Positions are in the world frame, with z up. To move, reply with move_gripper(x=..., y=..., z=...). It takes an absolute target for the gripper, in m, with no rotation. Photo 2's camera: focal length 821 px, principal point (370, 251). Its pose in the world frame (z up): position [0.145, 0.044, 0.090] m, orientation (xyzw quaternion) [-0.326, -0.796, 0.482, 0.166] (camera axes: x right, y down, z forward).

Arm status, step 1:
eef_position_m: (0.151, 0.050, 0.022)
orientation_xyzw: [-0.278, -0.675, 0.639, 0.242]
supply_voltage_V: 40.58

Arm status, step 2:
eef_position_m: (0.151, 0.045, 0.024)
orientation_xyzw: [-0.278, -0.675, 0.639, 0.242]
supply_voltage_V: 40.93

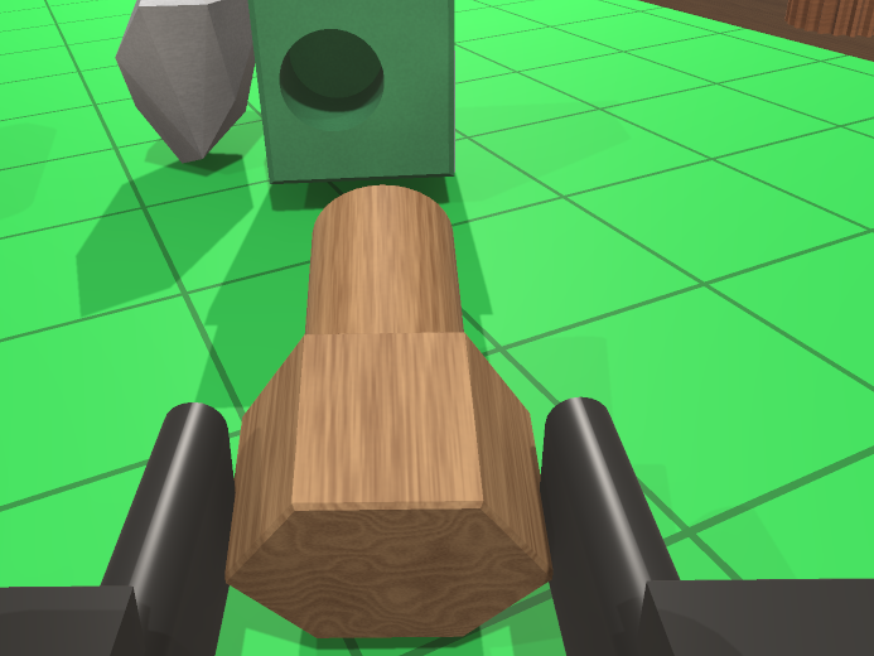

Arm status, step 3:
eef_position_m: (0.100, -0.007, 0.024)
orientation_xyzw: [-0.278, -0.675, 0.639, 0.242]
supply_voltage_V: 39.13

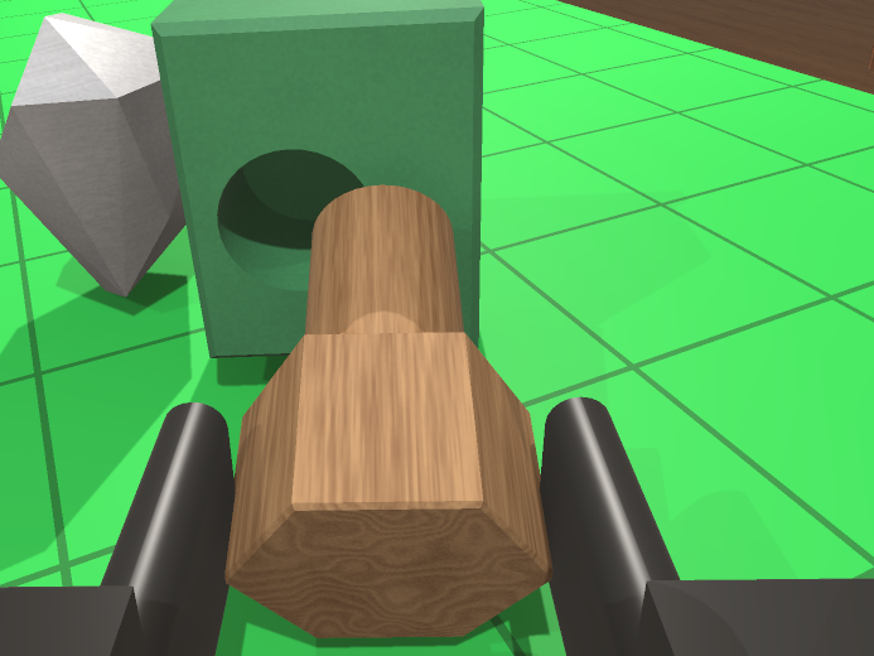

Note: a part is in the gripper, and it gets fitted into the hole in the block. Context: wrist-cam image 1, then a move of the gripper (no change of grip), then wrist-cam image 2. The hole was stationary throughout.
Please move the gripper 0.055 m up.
move_gripper(x=0.100, y=-0.007, z=0.079)
